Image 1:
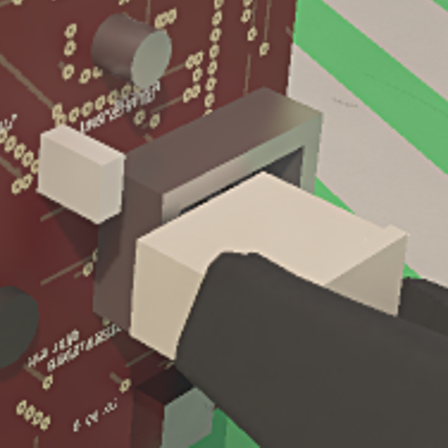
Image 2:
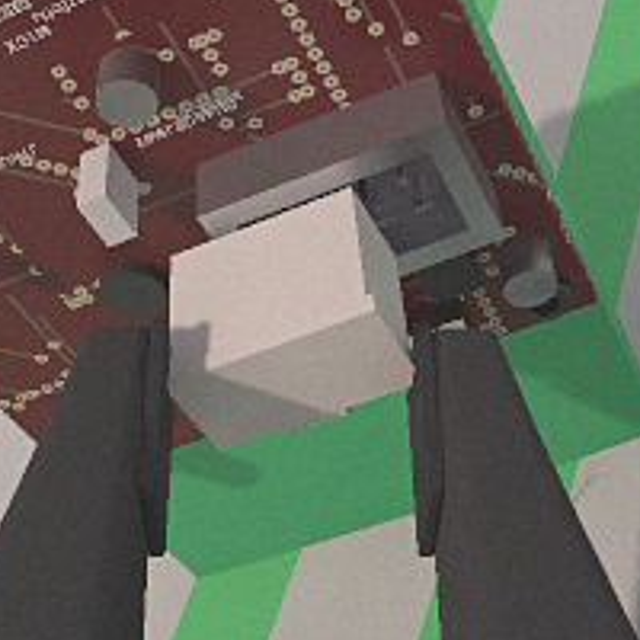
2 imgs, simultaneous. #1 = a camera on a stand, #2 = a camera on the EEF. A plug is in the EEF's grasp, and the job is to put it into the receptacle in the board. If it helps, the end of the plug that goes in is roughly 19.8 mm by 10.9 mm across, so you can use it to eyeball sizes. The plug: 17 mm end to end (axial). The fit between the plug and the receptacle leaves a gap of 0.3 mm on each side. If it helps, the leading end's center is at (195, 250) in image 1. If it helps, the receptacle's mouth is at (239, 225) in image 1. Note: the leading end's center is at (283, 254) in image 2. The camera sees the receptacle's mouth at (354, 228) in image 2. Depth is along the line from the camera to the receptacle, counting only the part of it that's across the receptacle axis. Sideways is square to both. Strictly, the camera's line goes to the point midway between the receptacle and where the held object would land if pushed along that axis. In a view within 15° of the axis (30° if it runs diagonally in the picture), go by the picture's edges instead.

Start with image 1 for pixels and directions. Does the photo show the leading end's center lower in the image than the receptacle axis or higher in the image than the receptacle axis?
Lower
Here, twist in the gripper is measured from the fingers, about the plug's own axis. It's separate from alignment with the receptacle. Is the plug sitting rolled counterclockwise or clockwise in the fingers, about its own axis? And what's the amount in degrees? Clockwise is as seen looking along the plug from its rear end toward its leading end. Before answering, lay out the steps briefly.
Across its leading end, its midline runs from (191, 296) to (199, 203)
Square in the fingers, that would run from (176, 300) to (214, 199)
So it's rolled about 26° counterclockwise
Final answer: 26 deg counterclockwise
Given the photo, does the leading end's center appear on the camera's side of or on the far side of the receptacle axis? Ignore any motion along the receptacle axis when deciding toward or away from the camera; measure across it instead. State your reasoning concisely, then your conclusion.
Image 1: leading end at (195, 250), receptacle at (239, 225)
Image 2: leading end at (283, 254), receptacle at (354, 228)
Let g be the gap along the axis, d the offset away from image 1's camera, and s the offset downward in image 1
s ≈ 4.2 mm
In image 1 it looks -2.8 mm out along the axis: 0.87 g + 0.49 d - 0.01 s = -2.8
In image 2 it looks -7.4 mm across the axis (right is positive): 0.95 d - 0.31 s = -7.4
Solving: g = 0.4 mm, d = -6.4 mm
Final answer: Camera's side
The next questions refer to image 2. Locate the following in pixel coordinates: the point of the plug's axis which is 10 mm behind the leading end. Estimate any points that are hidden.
(289, 329)
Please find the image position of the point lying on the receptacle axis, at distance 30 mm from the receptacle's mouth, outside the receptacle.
(386, 474)
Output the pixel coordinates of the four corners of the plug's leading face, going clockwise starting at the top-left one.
(170, 254), (351, 184), (394, 254), (221, 318)
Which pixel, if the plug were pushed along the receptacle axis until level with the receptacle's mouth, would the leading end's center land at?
(283, 251)
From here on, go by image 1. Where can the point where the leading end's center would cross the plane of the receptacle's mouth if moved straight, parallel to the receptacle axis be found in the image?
(192, 248)
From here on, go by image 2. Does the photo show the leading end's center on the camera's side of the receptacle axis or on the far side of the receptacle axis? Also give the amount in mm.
2.3 mm to the far side
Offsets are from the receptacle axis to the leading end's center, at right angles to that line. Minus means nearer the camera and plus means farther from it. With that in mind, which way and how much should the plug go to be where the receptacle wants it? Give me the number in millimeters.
-2.3 mm
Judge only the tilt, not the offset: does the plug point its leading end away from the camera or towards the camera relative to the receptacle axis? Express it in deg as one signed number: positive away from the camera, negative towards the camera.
0
